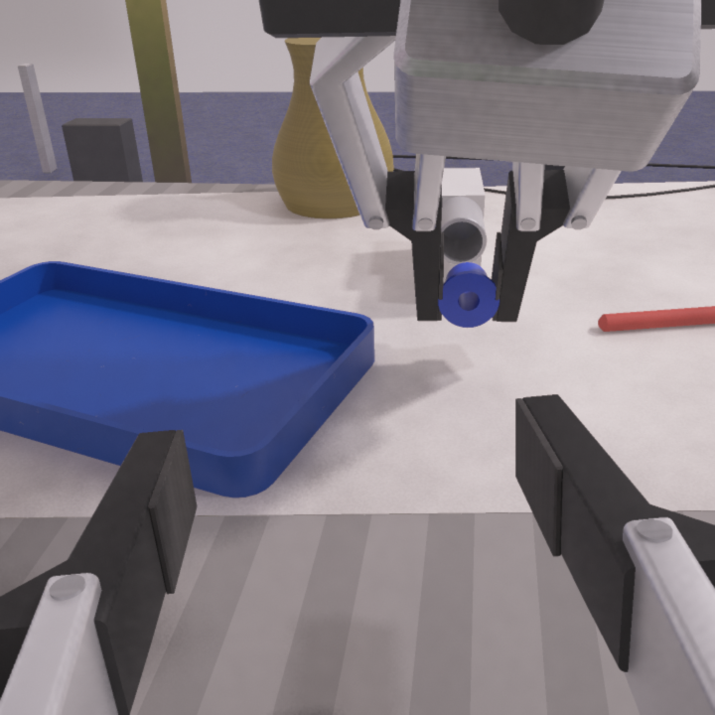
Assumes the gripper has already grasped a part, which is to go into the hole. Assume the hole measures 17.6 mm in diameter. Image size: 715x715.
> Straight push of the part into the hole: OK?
Yes. It's lined up and straight, so push it straight in.
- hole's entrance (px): (461, 242)
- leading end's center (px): (466, 282)
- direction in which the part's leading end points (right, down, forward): [0.08, -0.50, 0.86]
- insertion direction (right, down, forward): [0.08, -0.50, 0.86]
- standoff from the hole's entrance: 40.8 mm
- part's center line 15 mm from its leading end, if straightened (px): (468, 299)
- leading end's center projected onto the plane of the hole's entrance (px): (462, 241)
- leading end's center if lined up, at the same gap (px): (465, 283)
